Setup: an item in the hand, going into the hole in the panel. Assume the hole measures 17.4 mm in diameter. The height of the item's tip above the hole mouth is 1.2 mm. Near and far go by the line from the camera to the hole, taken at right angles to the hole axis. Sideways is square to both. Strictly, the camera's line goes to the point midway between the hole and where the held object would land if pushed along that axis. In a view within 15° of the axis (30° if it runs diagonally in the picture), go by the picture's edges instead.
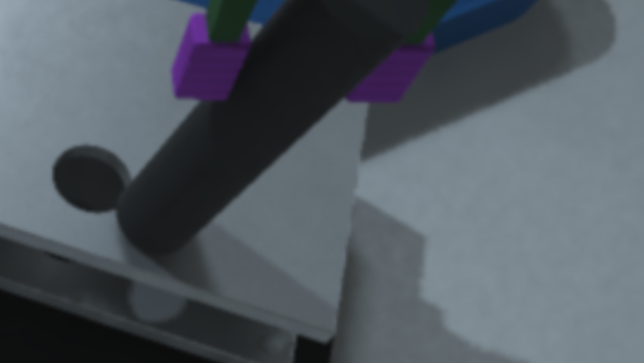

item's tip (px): (155, 216)
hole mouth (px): (91, 178)
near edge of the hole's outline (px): (75, 207)
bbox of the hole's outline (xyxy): [52, 144, 131, 213]
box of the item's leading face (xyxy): [115, 180, 194, 254]
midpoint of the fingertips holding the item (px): (283, 85)
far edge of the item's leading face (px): (171, 186)
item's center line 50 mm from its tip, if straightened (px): (243, 73)
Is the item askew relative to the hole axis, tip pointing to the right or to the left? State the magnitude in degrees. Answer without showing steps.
left, 6°
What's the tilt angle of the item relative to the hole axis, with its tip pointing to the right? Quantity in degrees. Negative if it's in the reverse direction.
-6
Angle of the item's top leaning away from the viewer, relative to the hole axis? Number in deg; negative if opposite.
-4
